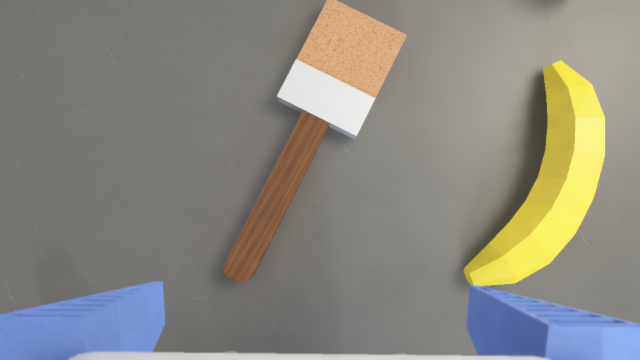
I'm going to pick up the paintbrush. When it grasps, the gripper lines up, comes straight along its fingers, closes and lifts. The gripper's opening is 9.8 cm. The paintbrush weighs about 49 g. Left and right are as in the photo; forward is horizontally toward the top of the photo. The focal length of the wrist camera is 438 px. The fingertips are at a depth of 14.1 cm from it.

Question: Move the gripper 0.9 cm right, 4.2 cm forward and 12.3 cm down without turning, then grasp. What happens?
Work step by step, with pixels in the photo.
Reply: Open fingertips: [251, 190] and [411, 192]
Their height above the table: 1.0 cm
Way in: clear.
The fingers overlap it by 0.4 cm from their tips.
Width at the pads: 1.9 cm
Once gripped, the pads press on it head-on.
Weight: about 49 g
Center of mass: [317, 115]
The pads can hold that.
Answer: It's held firmly, and lifts cleanly.

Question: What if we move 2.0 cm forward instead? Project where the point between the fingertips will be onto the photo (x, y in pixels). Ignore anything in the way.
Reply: [316, 241]

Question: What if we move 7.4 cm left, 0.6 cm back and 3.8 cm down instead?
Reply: [135, 298]
